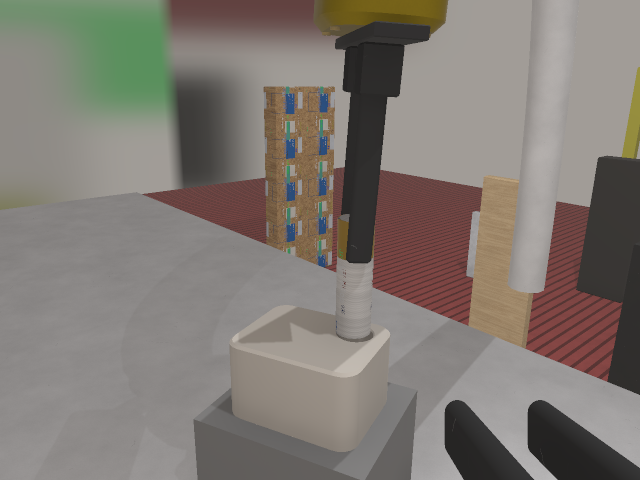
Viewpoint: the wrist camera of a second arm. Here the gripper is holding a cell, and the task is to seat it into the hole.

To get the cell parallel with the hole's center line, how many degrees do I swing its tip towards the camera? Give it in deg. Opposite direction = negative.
+0.2
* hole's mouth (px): [355, 333]
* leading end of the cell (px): [352, 331]
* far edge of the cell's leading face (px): [353, 323]
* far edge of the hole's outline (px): [355, 325]
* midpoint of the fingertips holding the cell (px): [354, 254]
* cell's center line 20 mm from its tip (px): [353, 300]
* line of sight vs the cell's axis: 63.1°
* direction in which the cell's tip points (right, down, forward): [-0.01, 0.96, 0.30]
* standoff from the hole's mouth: 1.2 mm
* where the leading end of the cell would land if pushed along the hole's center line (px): [352, 332]
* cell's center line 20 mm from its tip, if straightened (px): [353, 300]
